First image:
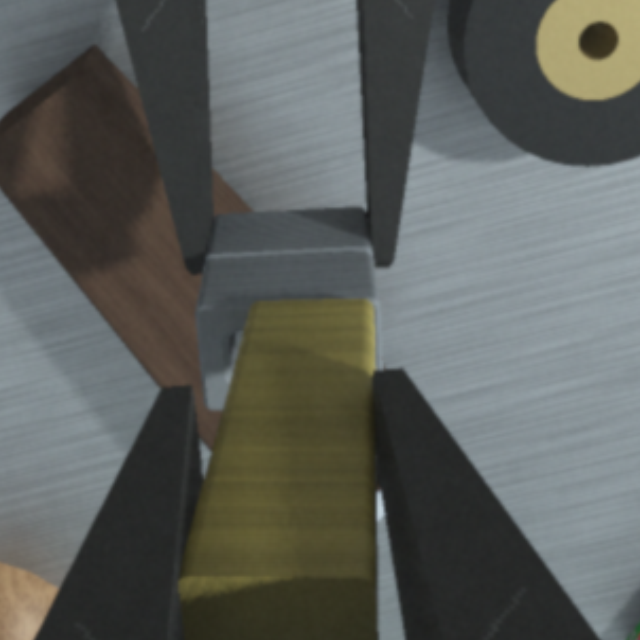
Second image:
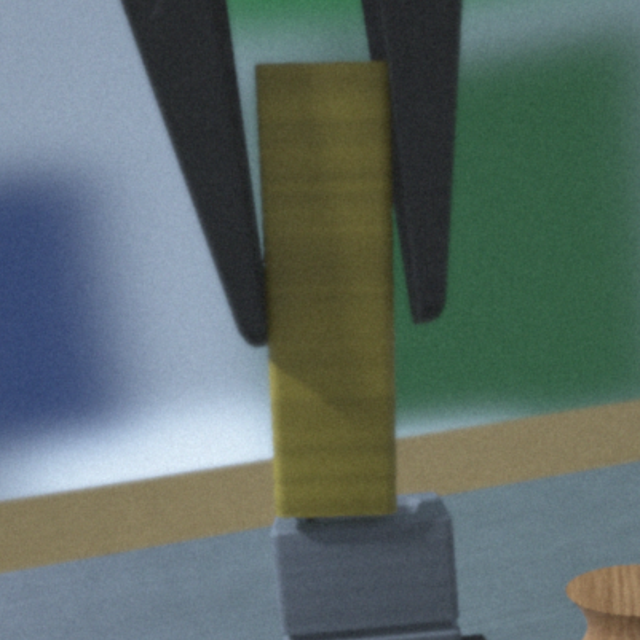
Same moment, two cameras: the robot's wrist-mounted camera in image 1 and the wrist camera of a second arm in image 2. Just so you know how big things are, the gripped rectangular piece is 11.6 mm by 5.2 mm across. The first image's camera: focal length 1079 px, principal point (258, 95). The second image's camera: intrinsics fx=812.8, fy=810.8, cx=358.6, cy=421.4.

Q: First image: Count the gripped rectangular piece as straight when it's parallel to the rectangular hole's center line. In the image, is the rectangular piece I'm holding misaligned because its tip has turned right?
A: Yes
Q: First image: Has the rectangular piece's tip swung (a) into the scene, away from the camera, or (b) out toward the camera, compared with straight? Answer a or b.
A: a
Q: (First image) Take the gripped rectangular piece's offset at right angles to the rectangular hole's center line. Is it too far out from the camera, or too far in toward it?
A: Too far in toward the camera, 4.1 mm.
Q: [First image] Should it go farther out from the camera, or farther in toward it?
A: Farther out from the camera, 4.1 mm.
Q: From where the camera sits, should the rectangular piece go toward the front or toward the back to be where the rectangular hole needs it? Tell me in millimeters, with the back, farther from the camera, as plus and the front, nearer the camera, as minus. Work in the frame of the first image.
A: +4.1 mm
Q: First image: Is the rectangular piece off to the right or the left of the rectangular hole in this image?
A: The right
